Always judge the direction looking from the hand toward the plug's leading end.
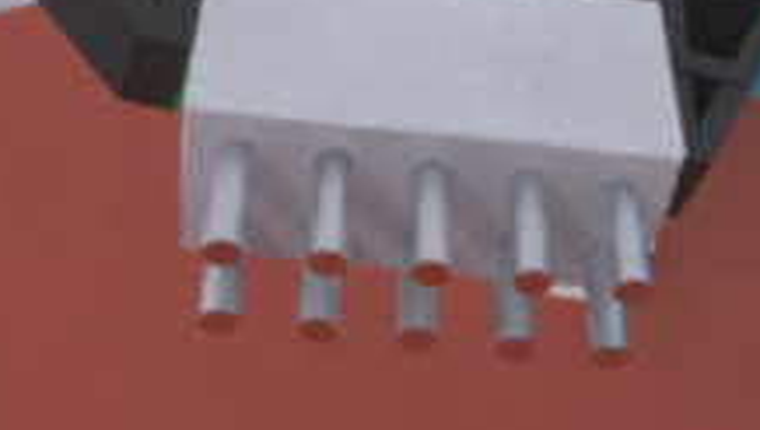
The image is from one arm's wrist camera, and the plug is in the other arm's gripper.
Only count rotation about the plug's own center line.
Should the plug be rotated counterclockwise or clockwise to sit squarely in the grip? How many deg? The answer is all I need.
counterclockwise, 11.7°
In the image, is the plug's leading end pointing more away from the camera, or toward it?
toward
